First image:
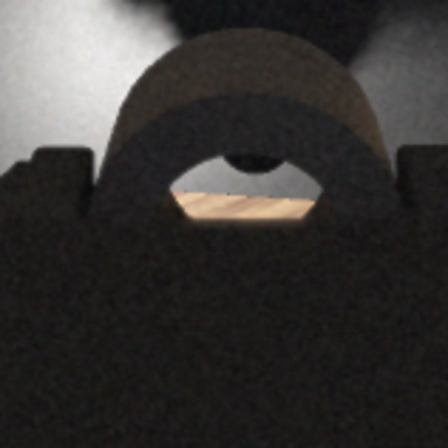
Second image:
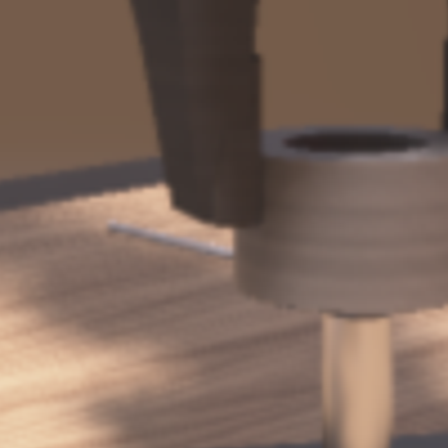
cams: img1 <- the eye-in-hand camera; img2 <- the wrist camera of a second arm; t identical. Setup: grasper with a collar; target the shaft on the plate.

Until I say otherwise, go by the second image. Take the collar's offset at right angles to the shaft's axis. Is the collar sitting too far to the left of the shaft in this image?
Yes
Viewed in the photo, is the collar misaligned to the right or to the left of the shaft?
Left
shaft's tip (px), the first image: x=255, y=138
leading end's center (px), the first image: x=246, y=159
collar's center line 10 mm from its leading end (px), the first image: x=246, y=198
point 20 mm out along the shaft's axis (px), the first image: x=257, y=218
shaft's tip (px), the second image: x=358, y=311
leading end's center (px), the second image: x=353, y=286
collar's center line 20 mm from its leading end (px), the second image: x=355, y=144
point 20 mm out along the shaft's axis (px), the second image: x=360, y=170
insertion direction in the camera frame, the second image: [0.02, 0.99, 0.14]
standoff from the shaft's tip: 4 mm
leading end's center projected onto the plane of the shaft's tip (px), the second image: x=353, y=313
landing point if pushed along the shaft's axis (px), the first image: x=246, y=145
